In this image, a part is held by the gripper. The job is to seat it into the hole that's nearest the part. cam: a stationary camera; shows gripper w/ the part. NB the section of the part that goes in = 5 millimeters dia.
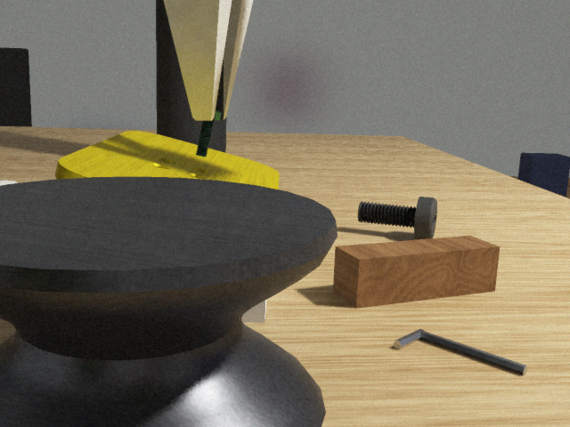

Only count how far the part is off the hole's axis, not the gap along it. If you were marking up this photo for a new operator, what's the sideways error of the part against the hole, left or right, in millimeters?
Left, 1.6 mm

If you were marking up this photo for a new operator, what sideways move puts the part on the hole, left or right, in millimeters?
Right, 1.6 mm

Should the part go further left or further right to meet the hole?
right

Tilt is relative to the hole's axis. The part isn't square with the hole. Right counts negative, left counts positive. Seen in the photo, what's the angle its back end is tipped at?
2.6°
